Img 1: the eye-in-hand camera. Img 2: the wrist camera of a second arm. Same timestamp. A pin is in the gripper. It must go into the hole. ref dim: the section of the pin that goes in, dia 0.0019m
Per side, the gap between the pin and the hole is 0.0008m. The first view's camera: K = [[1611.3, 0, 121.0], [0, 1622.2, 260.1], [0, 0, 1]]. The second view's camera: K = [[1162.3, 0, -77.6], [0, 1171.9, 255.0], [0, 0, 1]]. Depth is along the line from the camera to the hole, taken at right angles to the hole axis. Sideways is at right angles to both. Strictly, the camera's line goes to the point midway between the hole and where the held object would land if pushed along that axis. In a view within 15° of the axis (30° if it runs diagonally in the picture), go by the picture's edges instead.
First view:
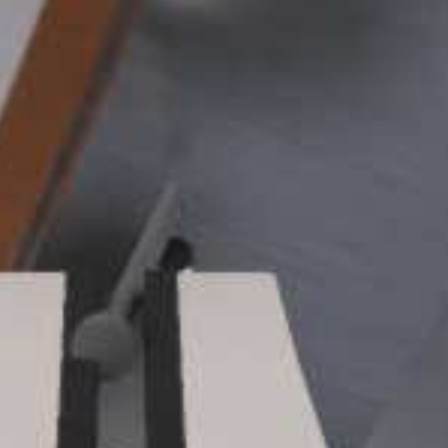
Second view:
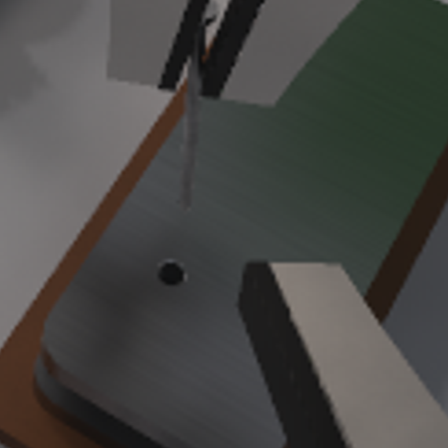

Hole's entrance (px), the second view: [172, 272]
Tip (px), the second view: [184, 213]
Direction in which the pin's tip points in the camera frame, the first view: [0.16, -0.32, 0.93]
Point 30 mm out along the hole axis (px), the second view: [221, 156]
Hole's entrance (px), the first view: [174, 257]
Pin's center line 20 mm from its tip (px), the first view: [146, 258]
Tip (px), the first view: [182, 181]
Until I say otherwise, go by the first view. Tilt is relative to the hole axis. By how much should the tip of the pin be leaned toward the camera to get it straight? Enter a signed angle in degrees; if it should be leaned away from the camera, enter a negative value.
9°
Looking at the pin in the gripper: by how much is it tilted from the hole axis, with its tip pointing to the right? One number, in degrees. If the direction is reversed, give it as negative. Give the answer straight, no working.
9
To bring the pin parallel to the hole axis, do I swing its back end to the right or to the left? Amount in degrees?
9 degrees right
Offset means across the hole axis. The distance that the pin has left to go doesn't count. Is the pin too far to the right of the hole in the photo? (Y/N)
Y
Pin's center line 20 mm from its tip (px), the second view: [192, 114]
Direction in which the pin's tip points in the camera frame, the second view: [0.13, 0.60, 0.79]
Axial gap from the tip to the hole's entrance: 2.5 mm
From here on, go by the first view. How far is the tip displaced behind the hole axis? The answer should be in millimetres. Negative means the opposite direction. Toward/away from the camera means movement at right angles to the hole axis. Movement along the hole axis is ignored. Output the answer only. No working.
-8.2
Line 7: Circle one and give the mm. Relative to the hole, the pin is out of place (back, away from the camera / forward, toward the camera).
Forward, toward the camera, 8.2 mm
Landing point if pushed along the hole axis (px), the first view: [181, 169]
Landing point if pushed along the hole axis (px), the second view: [181, 222]
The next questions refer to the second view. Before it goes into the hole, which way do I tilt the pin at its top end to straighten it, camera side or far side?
Camera side
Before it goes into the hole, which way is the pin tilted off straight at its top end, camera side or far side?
Far side
